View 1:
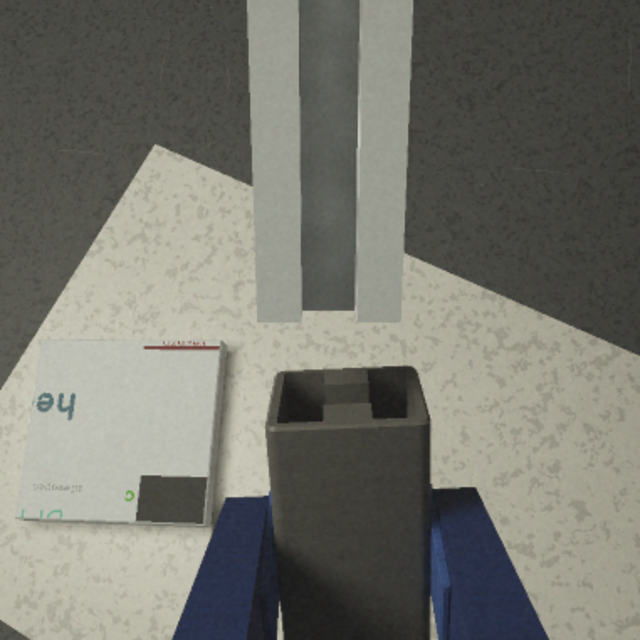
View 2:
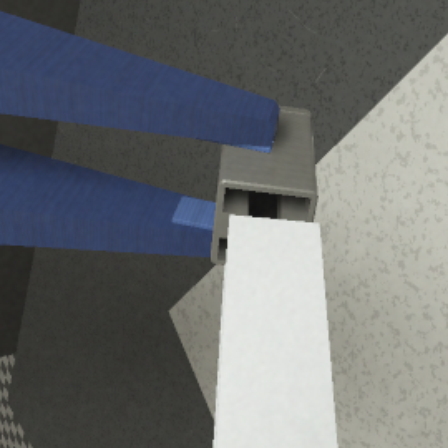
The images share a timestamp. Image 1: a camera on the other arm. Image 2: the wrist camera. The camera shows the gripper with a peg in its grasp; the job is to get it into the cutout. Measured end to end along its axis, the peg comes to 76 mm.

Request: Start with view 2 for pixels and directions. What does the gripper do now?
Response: Swing the peg's back end 3° toward the camera, pivoting on its tip. Move the peg 1.5 mm left and 1.7 mm away from the camera. Then push it straight in.
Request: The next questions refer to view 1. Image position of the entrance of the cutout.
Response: (346, 393)
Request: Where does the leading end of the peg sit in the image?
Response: (328, 303)
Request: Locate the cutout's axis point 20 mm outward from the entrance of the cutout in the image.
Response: (340, 241)
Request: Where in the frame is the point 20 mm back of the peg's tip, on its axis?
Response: (328, 138)
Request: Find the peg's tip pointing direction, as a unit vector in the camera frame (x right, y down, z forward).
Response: [-0.01, 0.93, 0.37]
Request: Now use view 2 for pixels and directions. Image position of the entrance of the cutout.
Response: (262, 230)
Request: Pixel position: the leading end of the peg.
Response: (269, 255)
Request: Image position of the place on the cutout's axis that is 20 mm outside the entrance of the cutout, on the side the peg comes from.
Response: (261, 287)
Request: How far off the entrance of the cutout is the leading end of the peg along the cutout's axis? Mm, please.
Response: 12.0 mm
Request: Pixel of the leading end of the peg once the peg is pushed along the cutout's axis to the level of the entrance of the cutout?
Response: (269, 222)
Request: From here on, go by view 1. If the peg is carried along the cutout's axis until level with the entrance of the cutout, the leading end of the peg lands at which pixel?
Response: (332, 390)
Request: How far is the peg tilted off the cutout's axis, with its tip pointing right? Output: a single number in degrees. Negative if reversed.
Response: -3
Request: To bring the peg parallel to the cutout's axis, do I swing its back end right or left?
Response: Left
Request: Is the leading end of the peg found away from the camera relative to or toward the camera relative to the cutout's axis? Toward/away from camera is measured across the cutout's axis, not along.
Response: Away
